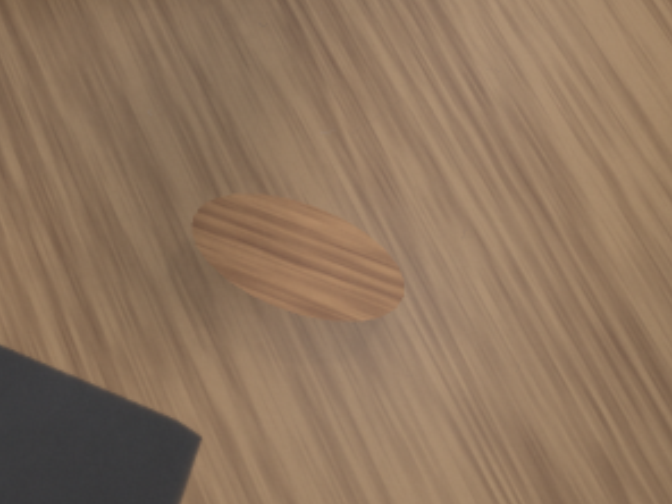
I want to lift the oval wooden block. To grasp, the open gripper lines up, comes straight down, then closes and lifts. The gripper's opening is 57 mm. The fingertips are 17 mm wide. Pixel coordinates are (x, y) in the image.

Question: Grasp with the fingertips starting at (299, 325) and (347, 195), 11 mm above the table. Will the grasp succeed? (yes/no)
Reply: yes
